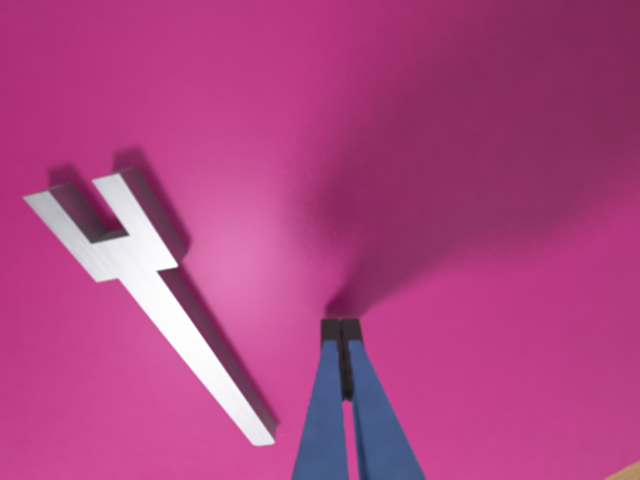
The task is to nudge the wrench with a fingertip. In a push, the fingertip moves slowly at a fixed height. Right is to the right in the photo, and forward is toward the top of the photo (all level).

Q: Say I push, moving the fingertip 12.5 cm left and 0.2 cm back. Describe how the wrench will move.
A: It slides, and turns counterclockwise by about 35° (seen from above).

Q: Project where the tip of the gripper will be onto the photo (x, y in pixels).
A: (56, 330)

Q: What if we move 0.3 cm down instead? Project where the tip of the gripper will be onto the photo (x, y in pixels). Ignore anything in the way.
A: (339, 319)

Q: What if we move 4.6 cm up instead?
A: (352, 454)
